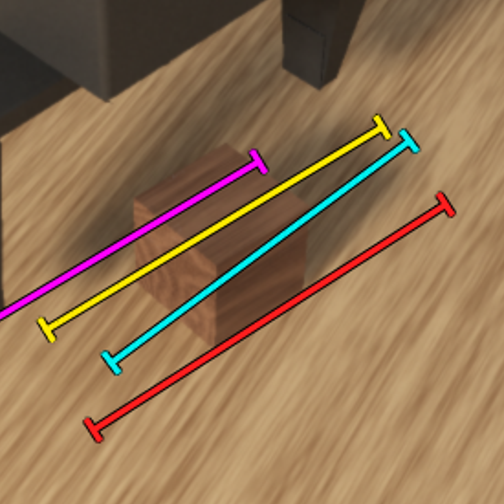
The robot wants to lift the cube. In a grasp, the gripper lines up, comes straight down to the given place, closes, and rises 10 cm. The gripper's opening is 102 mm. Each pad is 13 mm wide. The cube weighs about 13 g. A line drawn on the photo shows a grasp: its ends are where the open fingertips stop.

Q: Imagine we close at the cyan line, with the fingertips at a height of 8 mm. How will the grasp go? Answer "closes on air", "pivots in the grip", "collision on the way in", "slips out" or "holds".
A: holds
